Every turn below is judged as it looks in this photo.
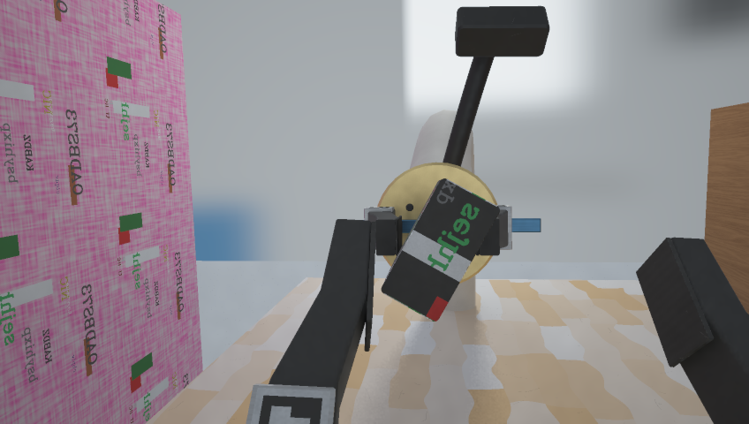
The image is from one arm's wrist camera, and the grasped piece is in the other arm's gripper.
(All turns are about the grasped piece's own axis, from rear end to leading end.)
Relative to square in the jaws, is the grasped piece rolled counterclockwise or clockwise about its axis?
clockwise
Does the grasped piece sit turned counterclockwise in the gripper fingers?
no
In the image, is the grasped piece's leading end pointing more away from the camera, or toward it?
toward
